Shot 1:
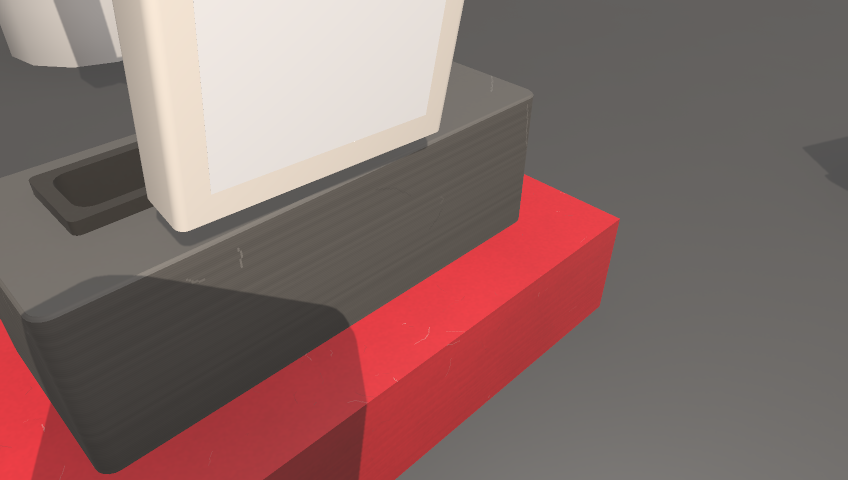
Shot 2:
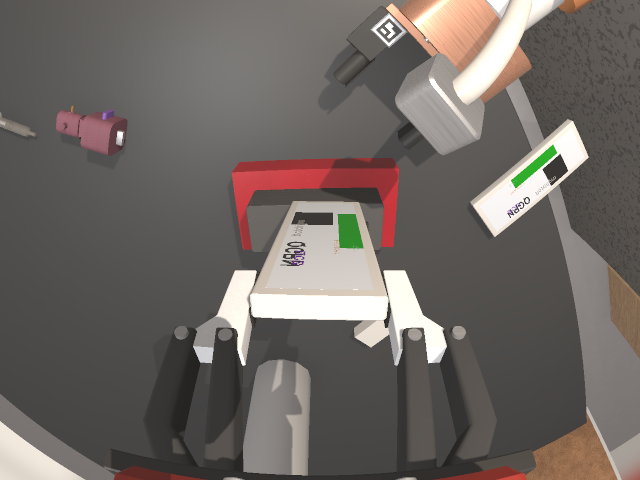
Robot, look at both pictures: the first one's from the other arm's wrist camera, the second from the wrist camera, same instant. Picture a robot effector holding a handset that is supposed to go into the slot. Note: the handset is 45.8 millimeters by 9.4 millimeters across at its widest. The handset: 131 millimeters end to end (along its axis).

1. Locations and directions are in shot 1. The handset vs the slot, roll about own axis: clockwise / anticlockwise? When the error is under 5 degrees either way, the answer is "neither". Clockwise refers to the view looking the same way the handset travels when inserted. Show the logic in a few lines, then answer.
Across its leading end, its midline runs from (165, 215) to (420, 120)
Matched to the slot, that would run from (168, 218) to (417, 118)
So it's rolled about 2° clockwise
=> neither

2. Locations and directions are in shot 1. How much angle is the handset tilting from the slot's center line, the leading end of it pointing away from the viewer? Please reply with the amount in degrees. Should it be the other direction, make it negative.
8

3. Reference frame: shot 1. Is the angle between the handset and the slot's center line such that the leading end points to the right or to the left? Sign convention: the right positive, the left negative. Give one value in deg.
-6

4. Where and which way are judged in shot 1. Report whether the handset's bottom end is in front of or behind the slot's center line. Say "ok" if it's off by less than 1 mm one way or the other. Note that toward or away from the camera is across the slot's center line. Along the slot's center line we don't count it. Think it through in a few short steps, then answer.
Shot 1: leading end at (309, 161), slot at (212, 140)
Shot 2: leading end at (325, 207), slot at (331, 233)
Let g be the gap along the axis, d the offset away from shot 1's camera, and s the offset to the right in shot 1
s ≈ 14.3 mm
In shot 1 it looks -5.0 mm out along the axis: 0.9 g + 0.44 d - 0.03 s = -5.0
In shot 2 it looks -17.9 mm out along the axis: 0.49 g + 0.76 d - 0.44 s = -17.9
Solving: g = 3.5 mm, d = -17.5 mm
=> in front

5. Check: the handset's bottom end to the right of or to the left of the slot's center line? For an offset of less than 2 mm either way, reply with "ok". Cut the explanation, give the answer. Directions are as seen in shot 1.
right

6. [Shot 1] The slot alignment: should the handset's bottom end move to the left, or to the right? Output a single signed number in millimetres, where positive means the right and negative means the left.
-14.3
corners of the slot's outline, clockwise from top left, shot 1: (46, 178), (308, 89), (348, 109), (79, 211)
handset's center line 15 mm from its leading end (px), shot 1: (313, 70)
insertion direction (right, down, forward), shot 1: [-0.01, 0.81, 0.59]
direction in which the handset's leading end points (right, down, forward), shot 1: [-0.15, 0.72, 0.67]
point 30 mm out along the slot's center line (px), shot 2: (332, 256)
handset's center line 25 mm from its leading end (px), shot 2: (325, 218)
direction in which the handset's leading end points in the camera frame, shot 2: [0.03, -0.34, 0.94]
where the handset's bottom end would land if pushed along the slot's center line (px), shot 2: (325, 205)
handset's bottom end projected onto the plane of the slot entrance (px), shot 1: (312, 183)

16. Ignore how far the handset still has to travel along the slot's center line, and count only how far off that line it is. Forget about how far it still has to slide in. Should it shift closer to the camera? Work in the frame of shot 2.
No

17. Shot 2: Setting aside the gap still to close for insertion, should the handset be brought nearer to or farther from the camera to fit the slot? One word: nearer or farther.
farther

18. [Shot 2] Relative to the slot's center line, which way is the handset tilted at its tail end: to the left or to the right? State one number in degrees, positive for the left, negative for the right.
1

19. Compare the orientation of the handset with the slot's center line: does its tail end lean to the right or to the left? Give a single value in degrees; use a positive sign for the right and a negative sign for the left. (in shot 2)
-1
